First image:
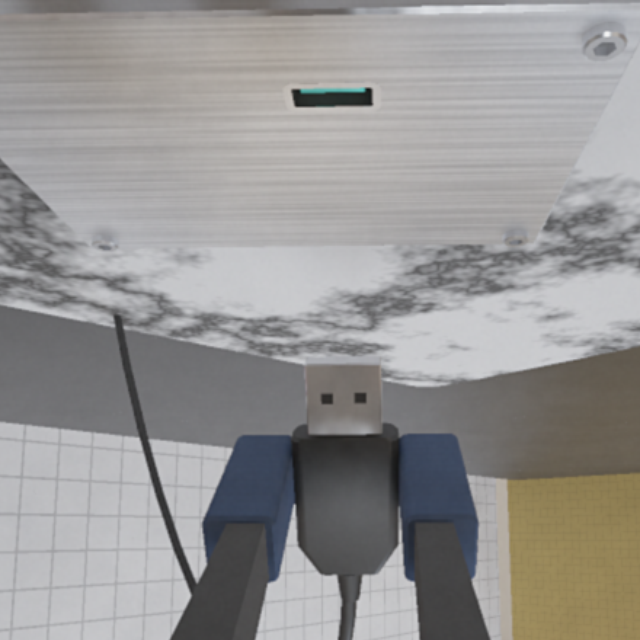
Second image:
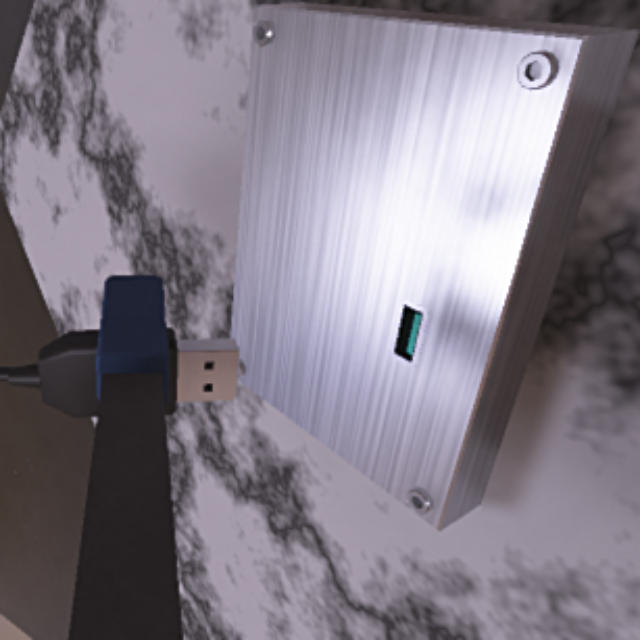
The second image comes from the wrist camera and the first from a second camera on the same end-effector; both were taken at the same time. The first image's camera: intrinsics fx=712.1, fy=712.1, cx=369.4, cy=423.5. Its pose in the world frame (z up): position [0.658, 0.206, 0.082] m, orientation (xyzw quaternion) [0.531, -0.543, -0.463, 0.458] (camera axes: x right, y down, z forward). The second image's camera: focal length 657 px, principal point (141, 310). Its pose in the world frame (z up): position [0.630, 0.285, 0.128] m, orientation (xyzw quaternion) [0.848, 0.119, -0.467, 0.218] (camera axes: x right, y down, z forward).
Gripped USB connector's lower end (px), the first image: (343, 359)
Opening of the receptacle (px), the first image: (332, 97)
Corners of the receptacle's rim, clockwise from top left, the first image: (290, 88), (373, 87), (373, 106), (294, 107)
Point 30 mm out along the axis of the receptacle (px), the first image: (332, 286)
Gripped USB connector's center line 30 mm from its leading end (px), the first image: (348, 527)
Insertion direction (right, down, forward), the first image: [-0.01, -0.99, 0.15]
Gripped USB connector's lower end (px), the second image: (235, 369)
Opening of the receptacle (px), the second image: (407, 333)
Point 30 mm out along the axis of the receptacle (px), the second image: (305, 376)
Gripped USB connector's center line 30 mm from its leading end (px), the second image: (83, 374)
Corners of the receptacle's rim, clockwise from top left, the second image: (404, 303), (423, 312), (411, 363), (393, 353)
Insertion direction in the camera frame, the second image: [0.84, -0.26, 0.47]
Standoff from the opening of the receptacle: 38.5 mm
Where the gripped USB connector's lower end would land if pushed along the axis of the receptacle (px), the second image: (368, 317)
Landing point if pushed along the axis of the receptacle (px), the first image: (343, 134)

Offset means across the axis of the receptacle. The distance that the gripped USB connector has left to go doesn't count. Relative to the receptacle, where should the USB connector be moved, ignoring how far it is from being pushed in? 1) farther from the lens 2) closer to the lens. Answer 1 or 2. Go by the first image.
2

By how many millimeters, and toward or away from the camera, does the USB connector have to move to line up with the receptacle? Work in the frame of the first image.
10.2 mm toward the camera.

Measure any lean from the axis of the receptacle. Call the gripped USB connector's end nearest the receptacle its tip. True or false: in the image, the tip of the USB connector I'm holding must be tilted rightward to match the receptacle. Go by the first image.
True

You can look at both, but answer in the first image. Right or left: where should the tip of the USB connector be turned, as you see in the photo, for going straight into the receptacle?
right

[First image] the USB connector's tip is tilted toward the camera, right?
yes

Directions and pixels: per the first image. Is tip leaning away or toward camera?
toward

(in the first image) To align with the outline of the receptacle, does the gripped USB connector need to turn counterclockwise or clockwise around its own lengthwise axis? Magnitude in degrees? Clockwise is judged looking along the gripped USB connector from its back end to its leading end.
0°
